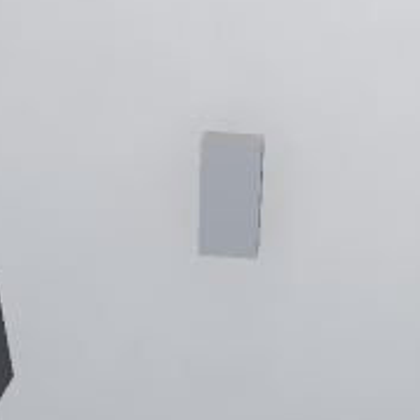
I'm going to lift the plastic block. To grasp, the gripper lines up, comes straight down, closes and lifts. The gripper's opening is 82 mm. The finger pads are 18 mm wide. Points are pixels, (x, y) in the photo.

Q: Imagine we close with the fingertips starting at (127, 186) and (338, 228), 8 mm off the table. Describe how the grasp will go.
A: It's held firmly, and lifts cleanly.
